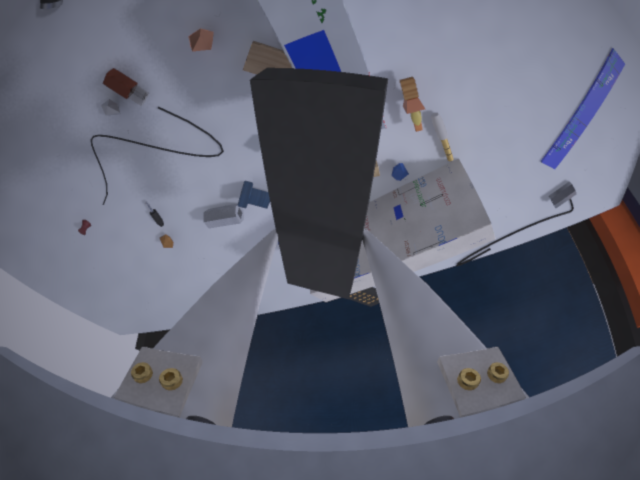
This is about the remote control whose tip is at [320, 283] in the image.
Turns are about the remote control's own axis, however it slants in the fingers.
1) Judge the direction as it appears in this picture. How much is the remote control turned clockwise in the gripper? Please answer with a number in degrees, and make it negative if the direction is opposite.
16
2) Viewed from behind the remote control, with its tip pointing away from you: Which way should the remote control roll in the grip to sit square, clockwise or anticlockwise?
Anticlockwise
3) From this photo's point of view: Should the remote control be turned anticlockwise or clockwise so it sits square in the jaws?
Anticlockwise
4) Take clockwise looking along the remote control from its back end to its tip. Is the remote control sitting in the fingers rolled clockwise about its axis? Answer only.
Yes
